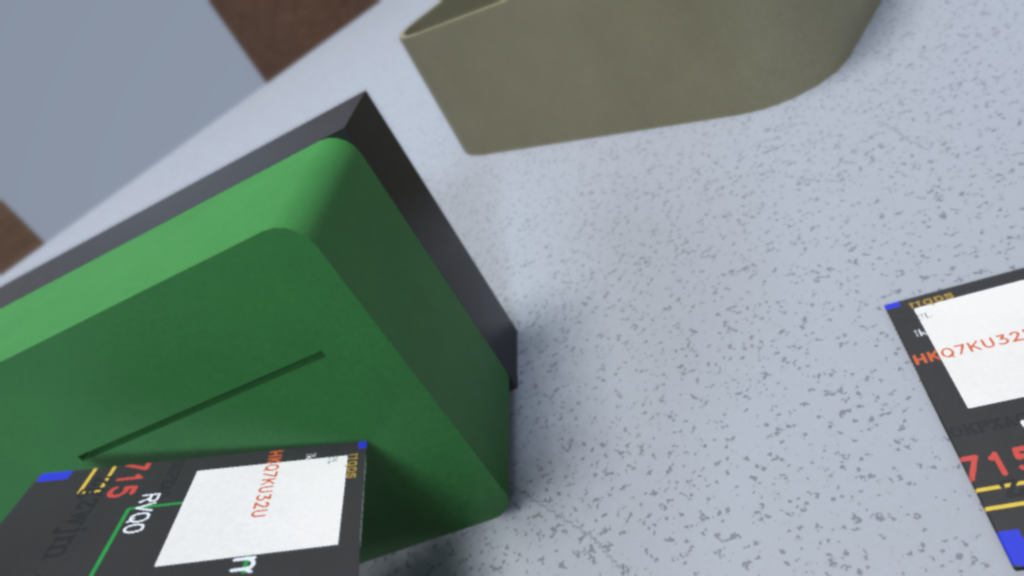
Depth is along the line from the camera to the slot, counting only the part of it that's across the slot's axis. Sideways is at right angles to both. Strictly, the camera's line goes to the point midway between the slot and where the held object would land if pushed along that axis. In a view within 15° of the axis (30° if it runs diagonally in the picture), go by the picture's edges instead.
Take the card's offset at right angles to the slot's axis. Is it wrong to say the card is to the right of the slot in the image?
No
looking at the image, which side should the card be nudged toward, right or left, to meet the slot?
left
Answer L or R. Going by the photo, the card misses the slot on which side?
R
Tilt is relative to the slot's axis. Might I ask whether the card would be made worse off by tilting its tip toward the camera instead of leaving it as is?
No
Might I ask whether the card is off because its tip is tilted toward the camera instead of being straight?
No
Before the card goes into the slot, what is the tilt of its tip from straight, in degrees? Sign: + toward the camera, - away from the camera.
-16°
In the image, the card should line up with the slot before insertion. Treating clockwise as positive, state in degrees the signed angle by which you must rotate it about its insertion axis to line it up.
-27°
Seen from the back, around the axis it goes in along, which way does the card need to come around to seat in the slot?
Counterclockwise
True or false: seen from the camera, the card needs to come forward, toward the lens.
True
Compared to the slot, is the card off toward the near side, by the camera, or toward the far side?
Toward the far side, 5.1 mm.
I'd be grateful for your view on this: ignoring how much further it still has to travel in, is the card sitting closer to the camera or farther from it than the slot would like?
farther
